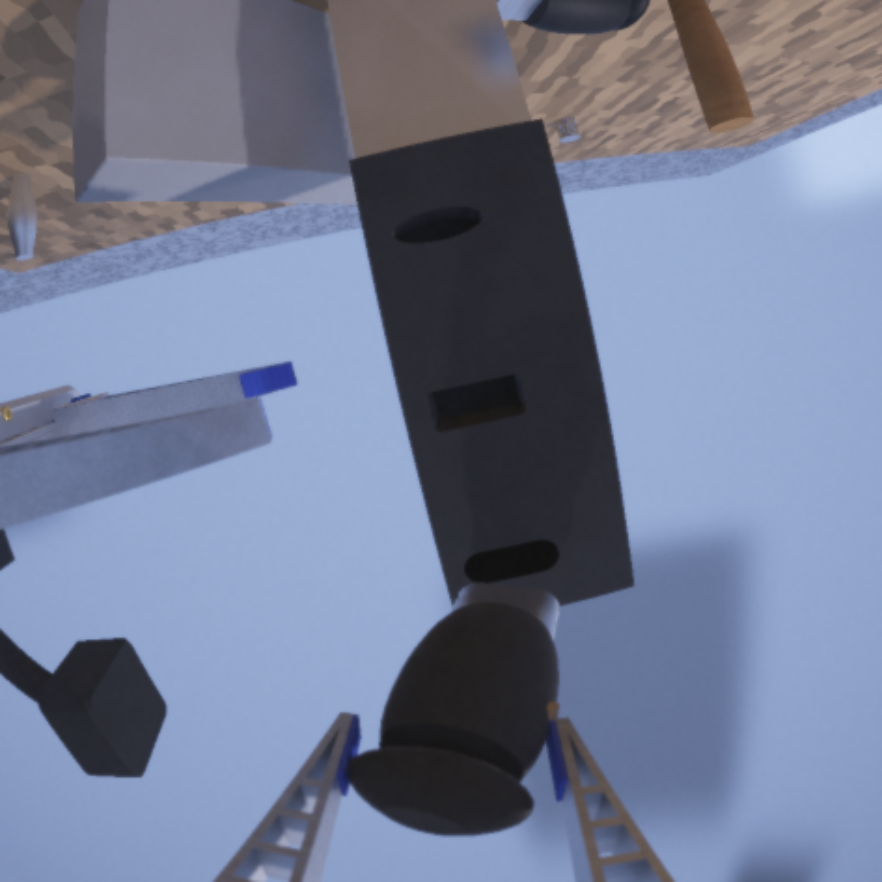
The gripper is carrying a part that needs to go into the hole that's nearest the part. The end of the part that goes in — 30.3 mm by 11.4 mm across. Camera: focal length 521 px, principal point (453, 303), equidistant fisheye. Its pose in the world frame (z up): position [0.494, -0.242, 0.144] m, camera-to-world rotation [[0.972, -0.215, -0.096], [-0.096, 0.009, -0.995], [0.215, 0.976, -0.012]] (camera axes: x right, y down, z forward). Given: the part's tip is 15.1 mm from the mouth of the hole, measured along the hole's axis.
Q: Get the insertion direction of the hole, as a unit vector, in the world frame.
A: [-0.08, -1.00, 0.00]
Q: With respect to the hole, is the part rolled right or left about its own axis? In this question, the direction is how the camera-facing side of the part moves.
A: Right
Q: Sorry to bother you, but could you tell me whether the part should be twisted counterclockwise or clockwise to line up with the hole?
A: Counterclockwise
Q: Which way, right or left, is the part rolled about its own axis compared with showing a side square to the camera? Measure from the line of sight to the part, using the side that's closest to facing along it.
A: Left
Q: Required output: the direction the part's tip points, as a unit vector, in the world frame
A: [0.18, -0.98, 0.01]
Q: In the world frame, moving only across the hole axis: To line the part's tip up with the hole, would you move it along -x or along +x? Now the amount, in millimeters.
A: 2.9 mm +x
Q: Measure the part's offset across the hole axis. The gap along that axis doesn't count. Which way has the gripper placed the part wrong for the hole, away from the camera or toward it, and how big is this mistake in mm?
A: Away from the camera, 5.2 mm.
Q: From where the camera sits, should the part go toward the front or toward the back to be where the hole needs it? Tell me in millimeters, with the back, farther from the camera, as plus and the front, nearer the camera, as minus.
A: -5.2 mm
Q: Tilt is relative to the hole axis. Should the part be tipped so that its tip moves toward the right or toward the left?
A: Its tip should move toward the left.
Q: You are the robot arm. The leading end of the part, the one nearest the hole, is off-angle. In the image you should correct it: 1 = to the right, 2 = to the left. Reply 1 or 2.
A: 2
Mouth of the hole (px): (511, 562)
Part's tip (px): (509, 600)
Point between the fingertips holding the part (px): (453, 732)
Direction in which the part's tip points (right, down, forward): [0.27, -0.04, 0.96]
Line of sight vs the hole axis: 28.5 degrees
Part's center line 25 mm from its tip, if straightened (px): (516, 648)
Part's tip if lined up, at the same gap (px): (516, 585)
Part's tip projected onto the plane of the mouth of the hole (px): (505, 577)
